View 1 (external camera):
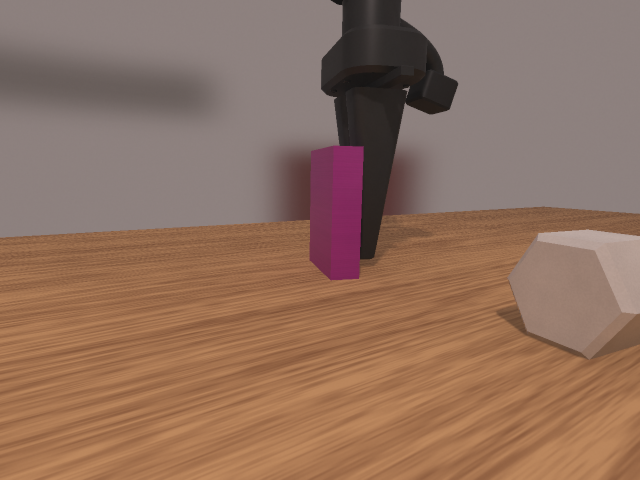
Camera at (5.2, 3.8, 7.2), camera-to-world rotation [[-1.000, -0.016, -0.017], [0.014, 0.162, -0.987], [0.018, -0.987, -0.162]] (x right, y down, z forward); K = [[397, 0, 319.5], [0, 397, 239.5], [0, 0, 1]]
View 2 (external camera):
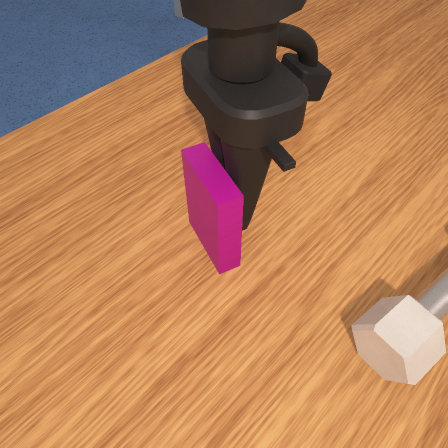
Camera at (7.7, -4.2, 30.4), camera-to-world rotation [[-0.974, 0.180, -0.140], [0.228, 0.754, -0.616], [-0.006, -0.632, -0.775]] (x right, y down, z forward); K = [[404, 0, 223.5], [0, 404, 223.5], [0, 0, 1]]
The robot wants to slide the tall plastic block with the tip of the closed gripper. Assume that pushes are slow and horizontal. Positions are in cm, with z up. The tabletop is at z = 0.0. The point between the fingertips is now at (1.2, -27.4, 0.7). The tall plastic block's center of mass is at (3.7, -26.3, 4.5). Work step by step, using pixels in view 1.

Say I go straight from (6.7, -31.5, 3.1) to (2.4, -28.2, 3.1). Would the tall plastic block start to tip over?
Center of mass: (333, 210)
Path: (296, 220) to (347, 226)
The push is 3.1 cm up, and the edge of the base is 3.5 cm past the center of mass.
Tipping takes table friction over about 1.1, and most tables have less.
Answer: No
